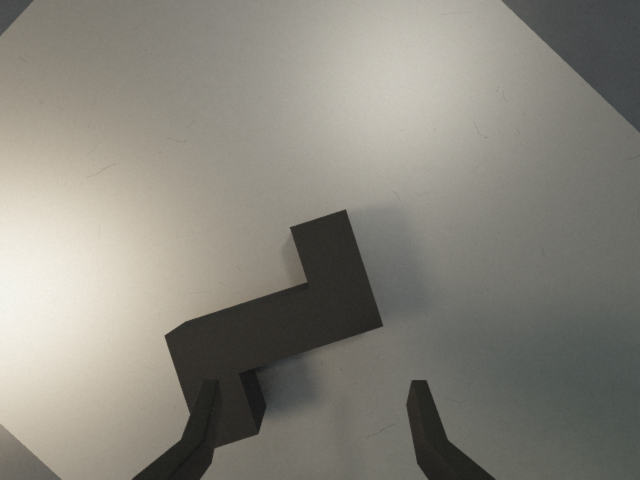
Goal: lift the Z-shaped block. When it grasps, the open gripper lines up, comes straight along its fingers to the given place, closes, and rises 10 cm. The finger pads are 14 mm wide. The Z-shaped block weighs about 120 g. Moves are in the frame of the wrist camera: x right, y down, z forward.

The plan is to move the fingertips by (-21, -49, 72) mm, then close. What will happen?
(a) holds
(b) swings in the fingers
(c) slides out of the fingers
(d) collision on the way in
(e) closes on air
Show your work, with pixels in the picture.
Open fingertips: (212, 241) and (335, 241)
Their height above the table: 14 mm
Way in: a finger hits the Z-shaped block at (338, 286).
Answer: d
